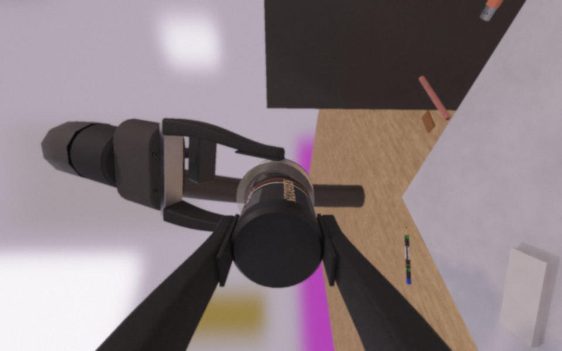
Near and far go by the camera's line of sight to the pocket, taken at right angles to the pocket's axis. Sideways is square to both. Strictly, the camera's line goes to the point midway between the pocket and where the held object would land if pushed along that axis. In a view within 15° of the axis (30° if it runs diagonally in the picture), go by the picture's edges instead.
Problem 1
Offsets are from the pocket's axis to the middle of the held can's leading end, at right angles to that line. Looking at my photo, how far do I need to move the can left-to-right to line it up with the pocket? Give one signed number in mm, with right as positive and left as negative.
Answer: -3.9 mm
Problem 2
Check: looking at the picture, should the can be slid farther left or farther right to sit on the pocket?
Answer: Farther left
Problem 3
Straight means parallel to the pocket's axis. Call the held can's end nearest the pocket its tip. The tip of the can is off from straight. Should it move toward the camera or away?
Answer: away
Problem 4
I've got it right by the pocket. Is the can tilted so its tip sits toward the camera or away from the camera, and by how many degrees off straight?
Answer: Tip toward the camera, 2°
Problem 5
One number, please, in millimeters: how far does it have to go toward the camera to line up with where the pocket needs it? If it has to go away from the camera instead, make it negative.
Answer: -6.0 mm
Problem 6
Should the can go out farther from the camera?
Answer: Yes
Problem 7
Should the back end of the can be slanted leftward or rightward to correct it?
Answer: It should be slanted leftward.
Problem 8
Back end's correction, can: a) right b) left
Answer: b
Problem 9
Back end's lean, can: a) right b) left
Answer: a
